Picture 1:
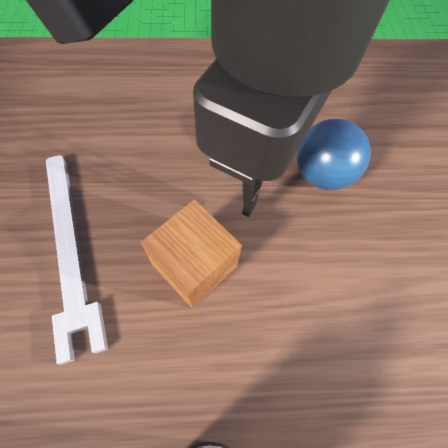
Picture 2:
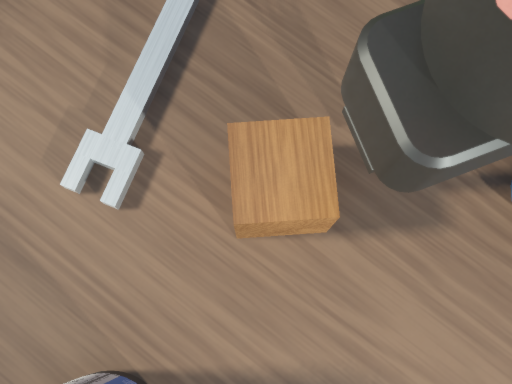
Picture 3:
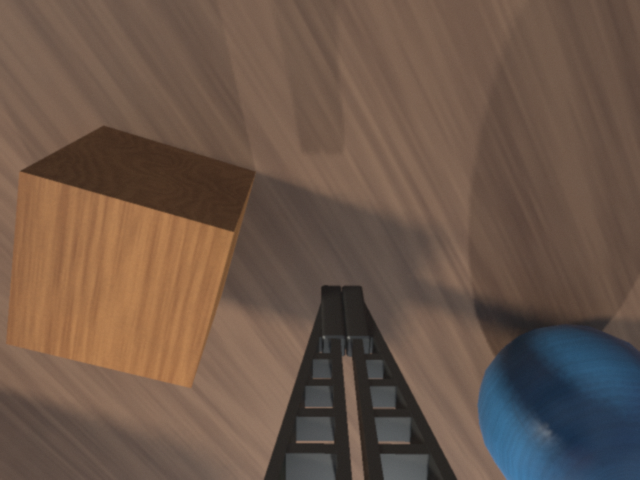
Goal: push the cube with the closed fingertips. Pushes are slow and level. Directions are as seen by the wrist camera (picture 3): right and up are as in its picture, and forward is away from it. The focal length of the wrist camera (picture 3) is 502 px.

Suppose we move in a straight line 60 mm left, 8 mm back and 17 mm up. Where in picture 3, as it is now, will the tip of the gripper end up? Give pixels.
[151, 242]

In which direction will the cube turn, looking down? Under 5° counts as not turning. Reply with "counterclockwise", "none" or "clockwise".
none

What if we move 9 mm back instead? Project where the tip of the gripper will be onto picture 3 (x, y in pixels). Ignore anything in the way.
[342, 297]
